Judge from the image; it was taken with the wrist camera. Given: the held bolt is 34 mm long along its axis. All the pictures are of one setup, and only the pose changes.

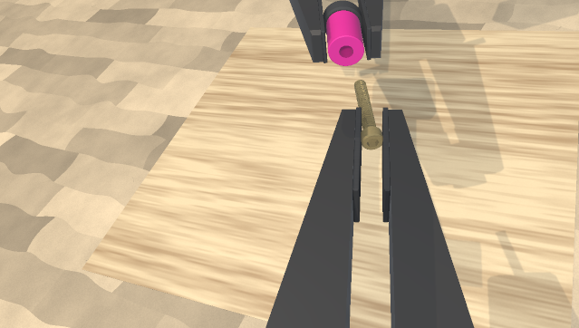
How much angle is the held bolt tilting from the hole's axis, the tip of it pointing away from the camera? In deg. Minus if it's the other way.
2

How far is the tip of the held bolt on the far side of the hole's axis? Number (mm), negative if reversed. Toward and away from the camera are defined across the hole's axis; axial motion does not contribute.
-4.0

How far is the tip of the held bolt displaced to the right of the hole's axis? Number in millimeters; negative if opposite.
4.0

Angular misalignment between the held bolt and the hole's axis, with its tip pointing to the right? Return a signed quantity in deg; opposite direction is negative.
-3
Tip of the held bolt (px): x=359, y=84
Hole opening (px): x=346, y=51
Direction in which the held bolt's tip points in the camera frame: [-0.16, -0.68, 0.71]

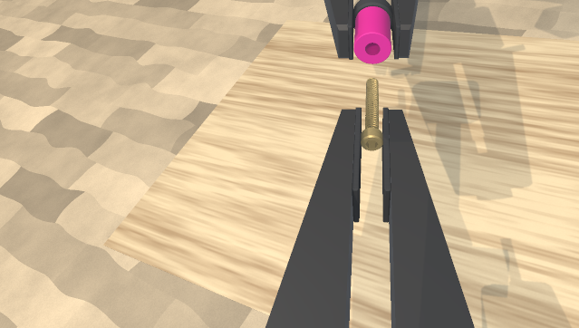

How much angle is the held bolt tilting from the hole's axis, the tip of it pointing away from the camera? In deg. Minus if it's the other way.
0

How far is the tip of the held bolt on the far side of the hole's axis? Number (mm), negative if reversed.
0.0

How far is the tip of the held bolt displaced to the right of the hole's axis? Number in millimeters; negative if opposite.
0.0

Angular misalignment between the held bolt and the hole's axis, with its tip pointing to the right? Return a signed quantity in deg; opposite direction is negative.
0
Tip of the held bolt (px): x=372, y=82
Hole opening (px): x=372, y=49
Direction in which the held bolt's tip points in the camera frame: [0.00, -0.72, 0.70]

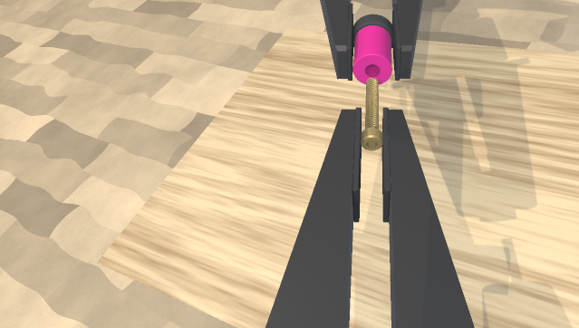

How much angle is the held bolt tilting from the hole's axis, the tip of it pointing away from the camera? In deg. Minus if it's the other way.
0

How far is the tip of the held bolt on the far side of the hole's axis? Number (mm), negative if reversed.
-2.2

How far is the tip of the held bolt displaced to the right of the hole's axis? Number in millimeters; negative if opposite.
0.0

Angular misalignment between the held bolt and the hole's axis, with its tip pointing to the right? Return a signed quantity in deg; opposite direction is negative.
0
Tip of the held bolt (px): x=372, y=82
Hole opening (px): x=372, y=70
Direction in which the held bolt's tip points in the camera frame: [0.00, -0.72, 0.70]

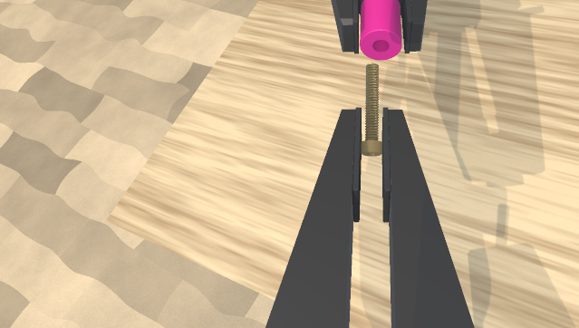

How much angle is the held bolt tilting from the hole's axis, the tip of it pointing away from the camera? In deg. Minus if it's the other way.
-19

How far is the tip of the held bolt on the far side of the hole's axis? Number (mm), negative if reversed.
-0.2

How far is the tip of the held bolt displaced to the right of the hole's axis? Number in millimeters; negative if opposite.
-3.3

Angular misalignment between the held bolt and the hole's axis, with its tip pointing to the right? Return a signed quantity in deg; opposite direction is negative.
0
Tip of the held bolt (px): x=372, y=65
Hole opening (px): x=380, y=46
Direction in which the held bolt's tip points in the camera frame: [0.00, -0.97, 0.25]

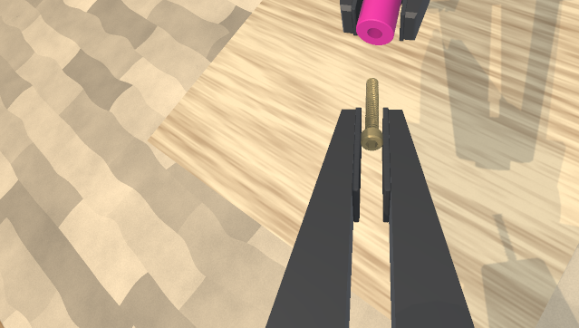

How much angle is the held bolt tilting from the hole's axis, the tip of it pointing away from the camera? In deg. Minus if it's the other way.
19

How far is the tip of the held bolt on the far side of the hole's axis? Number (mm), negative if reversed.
-0.7

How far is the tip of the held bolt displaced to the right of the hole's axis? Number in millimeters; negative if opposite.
3.6

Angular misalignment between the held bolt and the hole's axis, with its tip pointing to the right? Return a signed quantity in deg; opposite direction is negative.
-7
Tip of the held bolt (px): x=372, y=82
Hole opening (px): x=374, y=33
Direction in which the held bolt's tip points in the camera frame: [0.00, -0.72, 0.70]

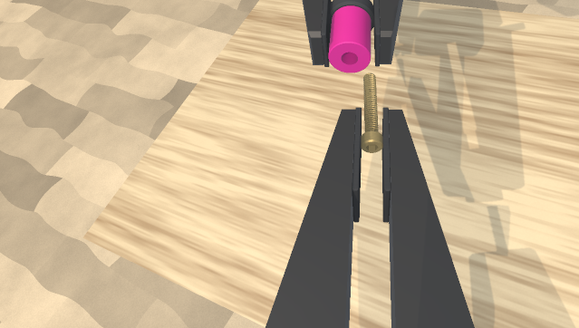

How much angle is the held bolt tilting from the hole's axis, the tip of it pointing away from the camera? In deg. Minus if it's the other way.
0

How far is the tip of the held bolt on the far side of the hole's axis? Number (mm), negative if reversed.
5.5

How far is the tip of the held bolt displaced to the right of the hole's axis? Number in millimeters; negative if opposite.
8.1

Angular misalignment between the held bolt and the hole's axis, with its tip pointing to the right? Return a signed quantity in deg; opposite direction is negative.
-2
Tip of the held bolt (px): x=369, y=77
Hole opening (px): x=349, y=58
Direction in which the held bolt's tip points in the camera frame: [-0.03, -0.80, 0.59]

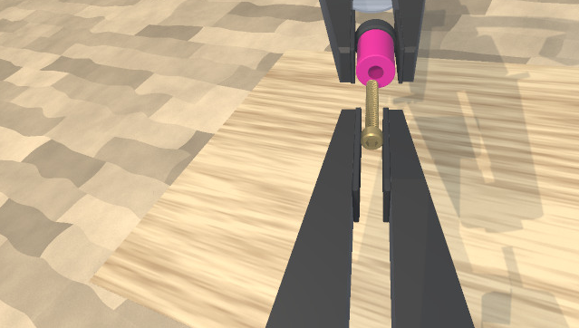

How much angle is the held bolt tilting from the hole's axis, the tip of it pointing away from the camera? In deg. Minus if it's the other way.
-2

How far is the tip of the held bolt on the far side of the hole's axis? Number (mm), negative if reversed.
-0.2

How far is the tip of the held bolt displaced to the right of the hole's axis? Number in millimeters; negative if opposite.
-1.4

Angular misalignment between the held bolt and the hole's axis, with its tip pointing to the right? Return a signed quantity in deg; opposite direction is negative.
0
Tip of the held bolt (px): x=372, y=84
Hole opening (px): x=375, y=72
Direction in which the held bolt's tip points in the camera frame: [0.00, -0.69, 0.73]
